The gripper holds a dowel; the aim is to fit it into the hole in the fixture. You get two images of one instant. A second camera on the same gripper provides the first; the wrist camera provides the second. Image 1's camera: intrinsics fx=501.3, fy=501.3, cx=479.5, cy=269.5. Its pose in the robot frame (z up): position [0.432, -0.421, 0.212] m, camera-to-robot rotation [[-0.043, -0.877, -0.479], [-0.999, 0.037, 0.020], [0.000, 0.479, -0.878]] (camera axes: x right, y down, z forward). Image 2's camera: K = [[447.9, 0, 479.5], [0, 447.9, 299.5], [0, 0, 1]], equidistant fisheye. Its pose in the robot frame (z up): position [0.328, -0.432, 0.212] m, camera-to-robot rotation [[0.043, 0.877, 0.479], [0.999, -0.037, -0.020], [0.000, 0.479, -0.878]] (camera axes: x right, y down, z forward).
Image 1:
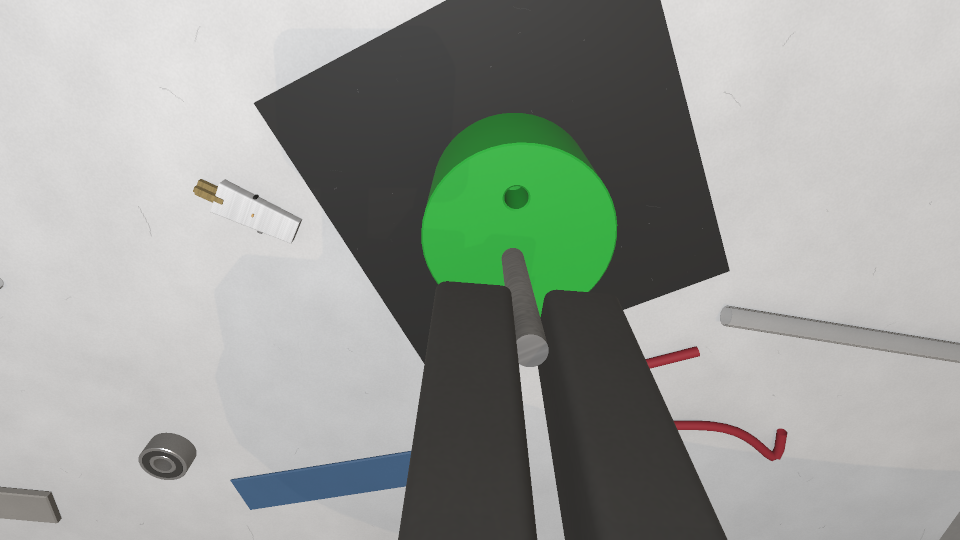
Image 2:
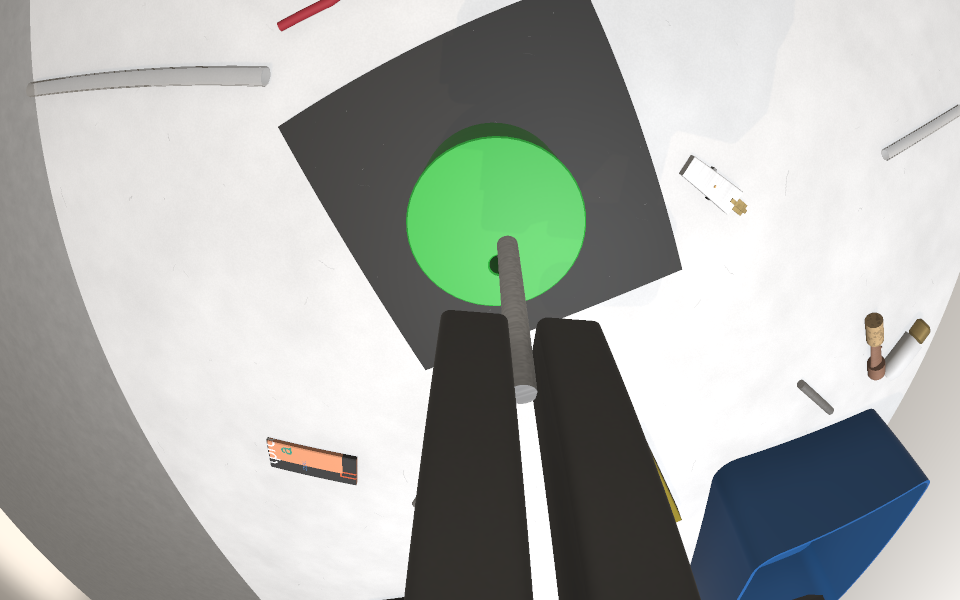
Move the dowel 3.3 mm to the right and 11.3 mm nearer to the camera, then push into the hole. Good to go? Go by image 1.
Not yet. Tilt the dowel's rear end 11° further from the camera, pivoting on its tip. Then make that move, and guide it straight in.
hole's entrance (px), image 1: (516, 198)
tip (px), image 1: (512, 258)
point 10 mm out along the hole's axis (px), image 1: (519, 212)
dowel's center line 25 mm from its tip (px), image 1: (519, 292)
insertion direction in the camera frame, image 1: [0.00, -0.48, 0.88]
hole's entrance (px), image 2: (499, 265)
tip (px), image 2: (507, 244)
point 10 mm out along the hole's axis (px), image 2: (501, 279)
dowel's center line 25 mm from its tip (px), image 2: (513, 303)
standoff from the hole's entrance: 12.3 mm
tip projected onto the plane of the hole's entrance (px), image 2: (505, 229)
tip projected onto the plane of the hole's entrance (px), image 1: (510, 238)
